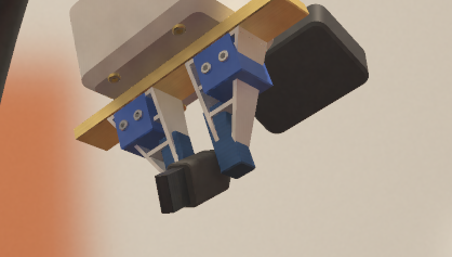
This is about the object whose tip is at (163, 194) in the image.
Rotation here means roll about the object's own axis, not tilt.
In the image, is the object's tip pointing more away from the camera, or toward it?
Toward

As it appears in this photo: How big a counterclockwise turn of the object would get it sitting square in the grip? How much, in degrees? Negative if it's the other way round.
+23
